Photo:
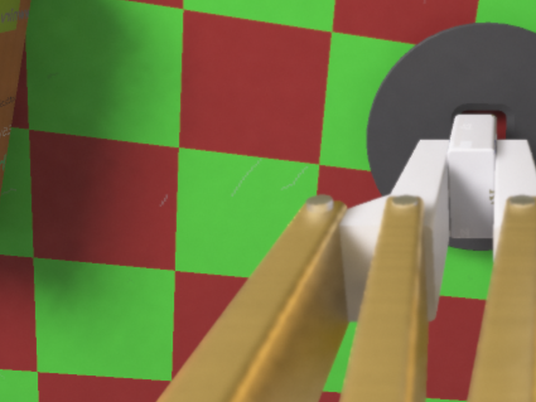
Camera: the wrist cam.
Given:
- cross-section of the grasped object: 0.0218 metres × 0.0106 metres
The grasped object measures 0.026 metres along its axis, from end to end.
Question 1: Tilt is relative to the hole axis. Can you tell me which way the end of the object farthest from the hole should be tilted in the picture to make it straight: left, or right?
Right
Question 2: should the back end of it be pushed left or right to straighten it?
right
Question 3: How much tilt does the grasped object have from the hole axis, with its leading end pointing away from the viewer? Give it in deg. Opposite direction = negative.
-1
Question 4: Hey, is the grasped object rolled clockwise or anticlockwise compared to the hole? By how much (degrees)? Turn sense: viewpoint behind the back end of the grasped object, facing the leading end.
Anticlockwise, 2°
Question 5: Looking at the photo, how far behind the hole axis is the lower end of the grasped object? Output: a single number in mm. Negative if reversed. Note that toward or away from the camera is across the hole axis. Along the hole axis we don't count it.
-1.5
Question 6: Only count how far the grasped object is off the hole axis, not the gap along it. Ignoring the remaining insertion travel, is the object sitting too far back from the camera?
No.
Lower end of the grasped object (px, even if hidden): [476, 154]
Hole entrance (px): [482, 155]
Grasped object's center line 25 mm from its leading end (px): [472, 192]
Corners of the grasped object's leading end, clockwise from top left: [456, 115], [494, 115], [495, 191], [458, 191]
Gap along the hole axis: 2.7 mm
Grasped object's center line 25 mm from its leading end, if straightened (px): [485, 187]
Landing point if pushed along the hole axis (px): [475, 151]
